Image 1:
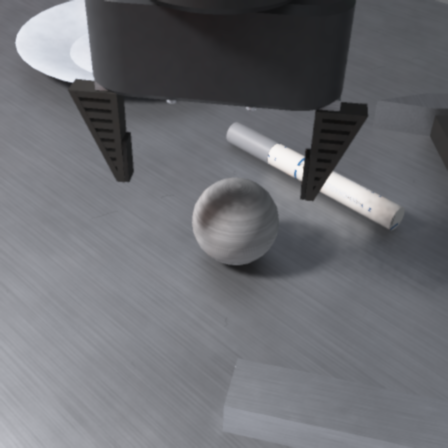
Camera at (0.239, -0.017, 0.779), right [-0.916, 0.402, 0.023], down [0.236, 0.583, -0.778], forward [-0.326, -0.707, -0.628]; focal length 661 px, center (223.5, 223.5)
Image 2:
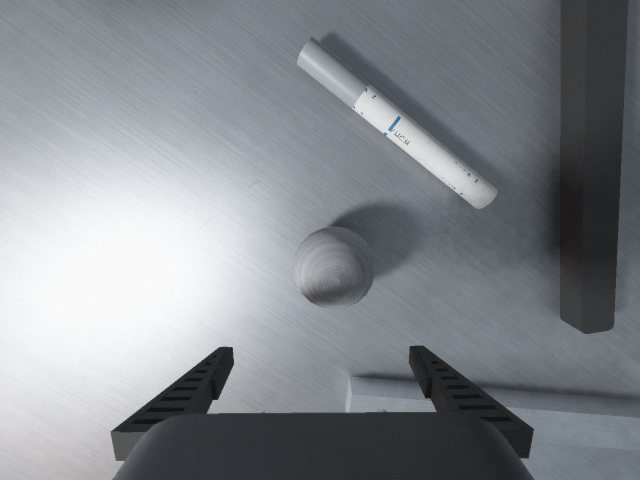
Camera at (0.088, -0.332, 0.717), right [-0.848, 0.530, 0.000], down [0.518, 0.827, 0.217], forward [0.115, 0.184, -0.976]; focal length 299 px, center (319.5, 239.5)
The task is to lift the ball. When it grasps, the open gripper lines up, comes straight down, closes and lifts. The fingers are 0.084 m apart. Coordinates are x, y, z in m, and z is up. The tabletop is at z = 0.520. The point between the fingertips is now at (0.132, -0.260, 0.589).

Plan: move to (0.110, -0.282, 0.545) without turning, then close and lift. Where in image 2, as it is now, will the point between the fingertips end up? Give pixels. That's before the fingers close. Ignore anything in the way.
(333, 266)

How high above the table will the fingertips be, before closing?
0.025 m

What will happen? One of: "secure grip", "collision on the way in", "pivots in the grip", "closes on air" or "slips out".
secure grip
